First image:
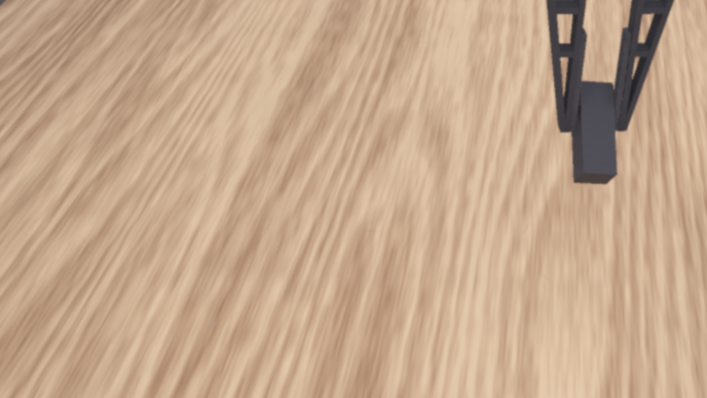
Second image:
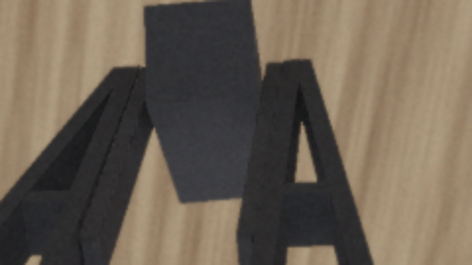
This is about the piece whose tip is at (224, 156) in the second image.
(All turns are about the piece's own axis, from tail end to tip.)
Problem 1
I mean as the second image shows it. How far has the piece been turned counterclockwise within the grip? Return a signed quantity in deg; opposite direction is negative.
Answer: 4.5
